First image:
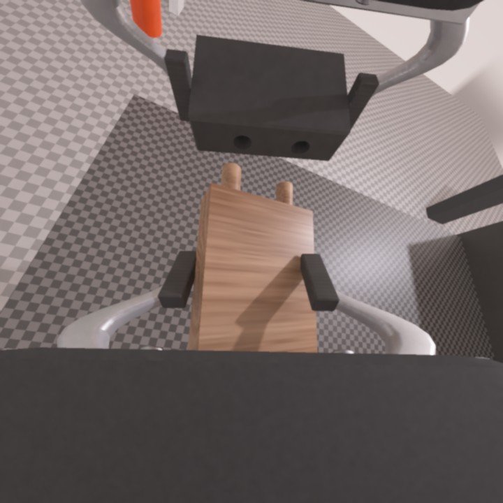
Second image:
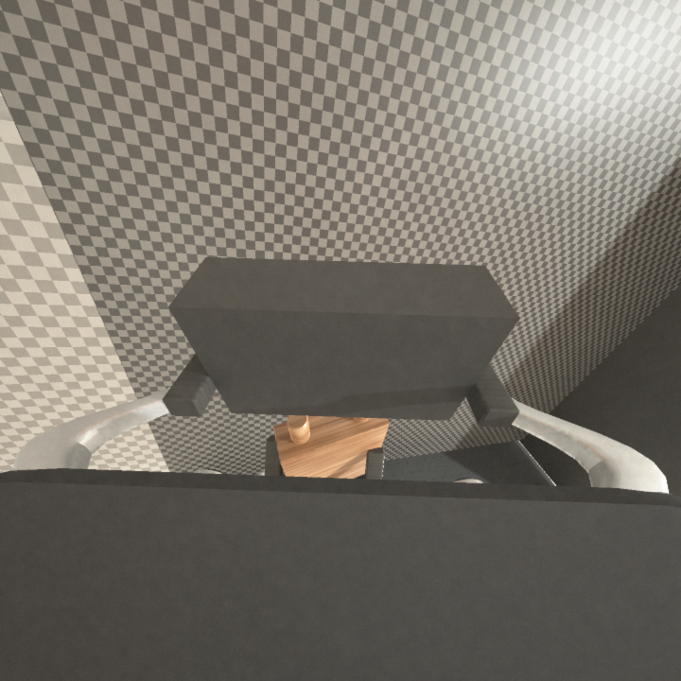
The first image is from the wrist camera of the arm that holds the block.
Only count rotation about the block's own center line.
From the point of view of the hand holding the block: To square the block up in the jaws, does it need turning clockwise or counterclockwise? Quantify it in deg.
Counterclockwise, 26 degrees
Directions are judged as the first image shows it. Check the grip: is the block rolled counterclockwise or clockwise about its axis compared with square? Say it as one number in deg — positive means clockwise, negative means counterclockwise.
26
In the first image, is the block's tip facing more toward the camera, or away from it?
Away
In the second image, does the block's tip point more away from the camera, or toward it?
Toward
